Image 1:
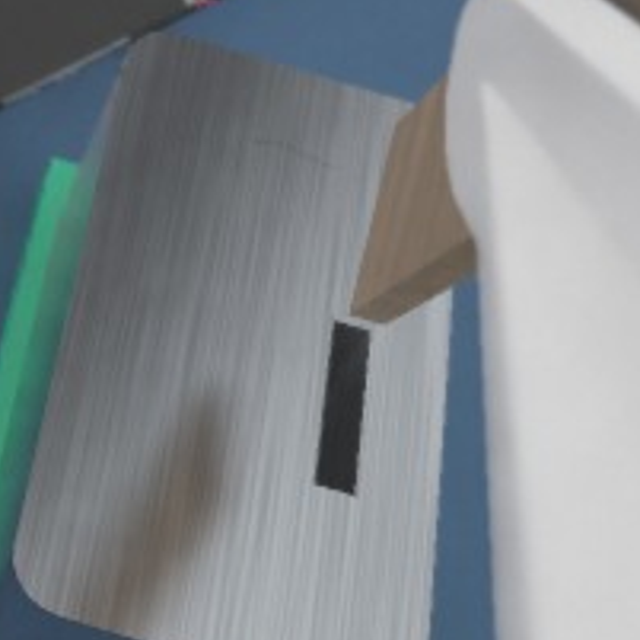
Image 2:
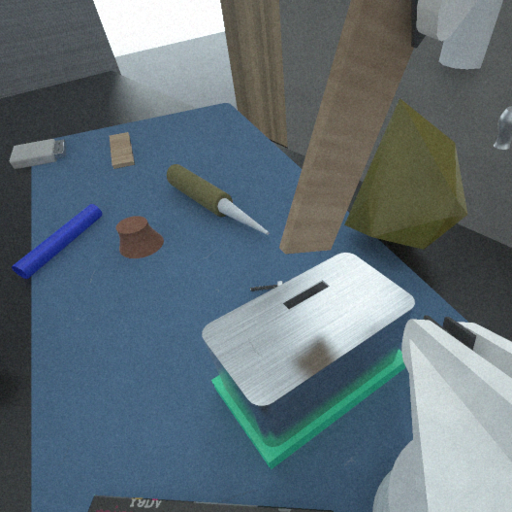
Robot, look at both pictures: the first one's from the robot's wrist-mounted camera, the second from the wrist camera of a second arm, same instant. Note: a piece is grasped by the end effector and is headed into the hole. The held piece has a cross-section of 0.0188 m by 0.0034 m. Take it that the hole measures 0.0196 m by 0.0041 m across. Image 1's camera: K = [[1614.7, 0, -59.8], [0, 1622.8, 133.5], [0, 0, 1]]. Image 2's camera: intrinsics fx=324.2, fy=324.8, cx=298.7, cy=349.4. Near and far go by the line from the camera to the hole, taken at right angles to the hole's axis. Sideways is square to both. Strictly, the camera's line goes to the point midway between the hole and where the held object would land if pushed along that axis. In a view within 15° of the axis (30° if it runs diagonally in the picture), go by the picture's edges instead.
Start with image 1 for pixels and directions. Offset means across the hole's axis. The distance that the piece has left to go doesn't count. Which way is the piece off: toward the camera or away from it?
Away from the camera, 1.1 mm.

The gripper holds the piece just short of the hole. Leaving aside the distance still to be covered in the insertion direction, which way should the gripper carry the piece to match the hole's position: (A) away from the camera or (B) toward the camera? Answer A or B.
B

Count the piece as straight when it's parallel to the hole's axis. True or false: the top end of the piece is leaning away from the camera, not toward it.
False

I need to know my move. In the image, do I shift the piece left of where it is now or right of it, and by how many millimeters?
Right of it, 7.6 mm

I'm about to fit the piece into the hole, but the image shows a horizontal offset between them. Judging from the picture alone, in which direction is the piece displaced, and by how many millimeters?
Left, 7.6 mm.
